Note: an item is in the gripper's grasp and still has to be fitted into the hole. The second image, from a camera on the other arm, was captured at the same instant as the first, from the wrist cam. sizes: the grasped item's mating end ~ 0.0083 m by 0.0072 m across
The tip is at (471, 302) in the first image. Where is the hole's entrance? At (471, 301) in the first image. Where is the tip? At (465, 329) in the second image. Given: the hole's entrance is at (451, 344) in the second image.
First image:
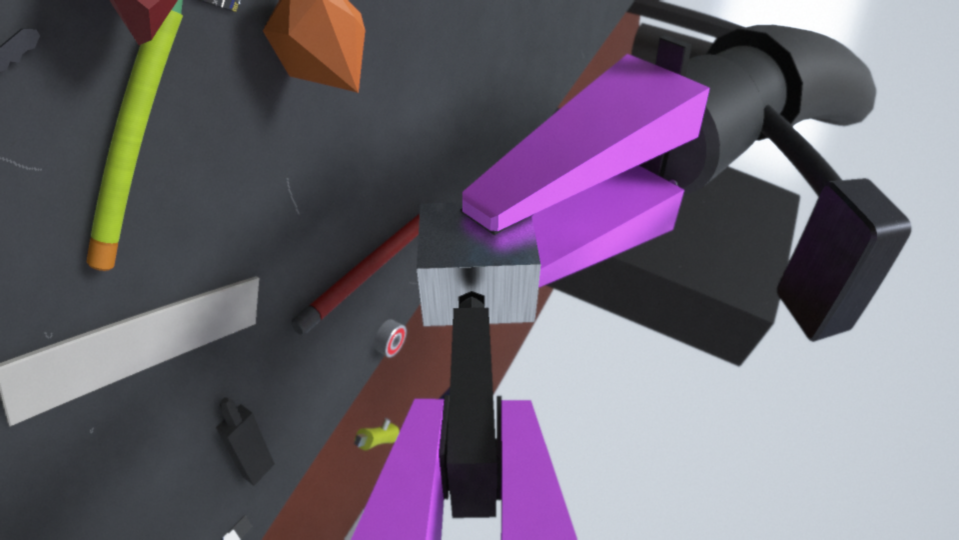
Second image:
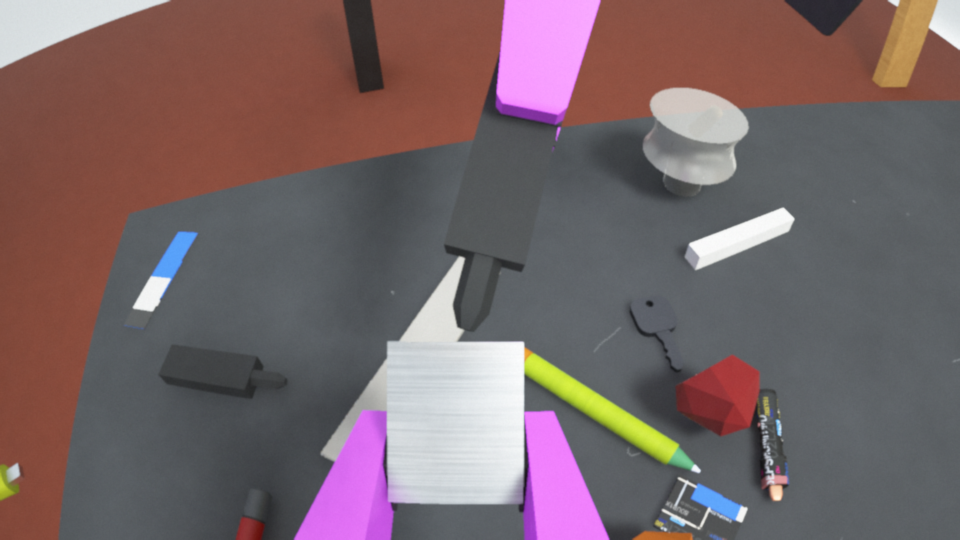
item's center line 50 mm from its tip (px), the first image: (472, 430)
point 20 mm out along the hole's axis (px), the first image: (474, 355)
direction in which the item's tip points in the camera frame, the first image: [-0.02, -0.50, 0.87]
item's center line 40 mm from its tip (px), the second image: (509, 161)
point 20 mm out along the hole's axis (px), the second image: (451, 252)
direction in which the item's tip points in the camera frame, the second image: [-0.25, 0.95, -0.18]
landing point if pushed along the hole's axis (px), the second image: (465, 344)
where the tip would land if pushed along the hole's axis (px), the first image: (471, 294)
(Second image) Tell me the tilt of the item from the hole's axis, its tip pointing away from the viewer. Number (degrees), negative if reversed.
-1
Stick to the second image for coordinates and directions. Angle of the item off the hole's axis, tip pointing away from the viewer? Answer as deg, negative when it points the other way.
-1
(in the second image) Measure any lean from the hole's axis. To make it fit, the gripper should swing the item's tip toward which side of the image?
Right
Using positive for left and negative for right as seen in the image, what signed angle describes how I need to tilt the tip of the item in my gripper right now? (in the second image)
-15°
